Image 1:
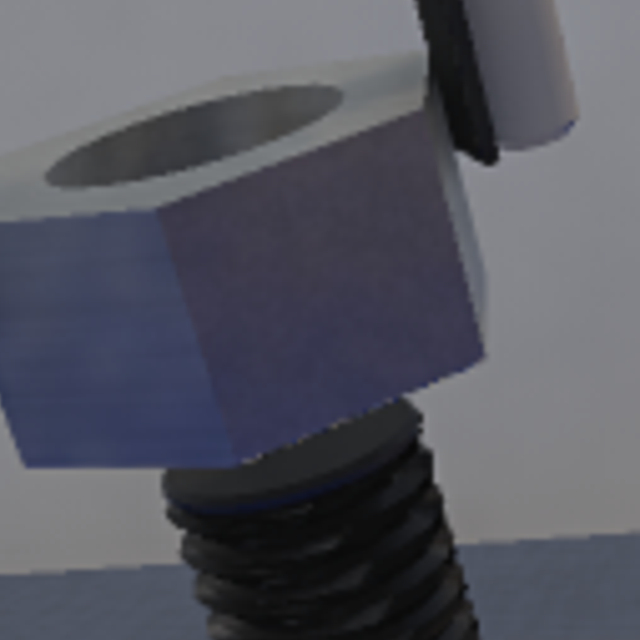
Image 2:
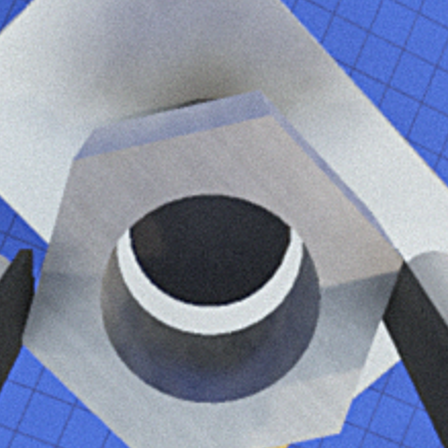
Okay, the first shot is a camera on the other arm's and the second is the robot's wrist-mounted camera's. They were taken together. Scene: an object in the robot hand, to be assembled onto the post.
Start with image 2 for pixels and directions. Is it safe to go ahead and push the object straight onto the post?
Yes. It's lined up and straight, so push it straight on.
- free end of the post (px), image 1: [286, 439]
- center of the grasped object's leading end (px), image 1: [265, 370]
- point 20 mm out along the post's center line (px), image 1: [218, 216]
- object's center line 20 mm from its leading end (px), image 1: [195, 139]
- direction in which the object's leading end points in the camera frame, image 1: [0.24, 0.87, 0.44]
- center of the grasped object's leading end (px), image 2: [209, 246]
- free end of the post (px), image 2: [209, 232]
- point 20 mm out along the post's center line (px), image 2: [209, 280]
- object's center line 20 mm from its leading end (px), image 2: [210, 300]
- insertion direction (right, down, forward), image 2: [0.00, -0.21, 0.98]
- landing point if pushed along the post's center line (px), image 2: [209, 232]
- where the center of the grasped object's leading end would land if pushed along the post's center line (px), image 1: [287, 439]
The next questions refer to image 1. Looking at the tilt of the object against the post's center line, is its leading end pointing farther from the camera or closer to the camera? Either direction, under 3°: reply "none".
none
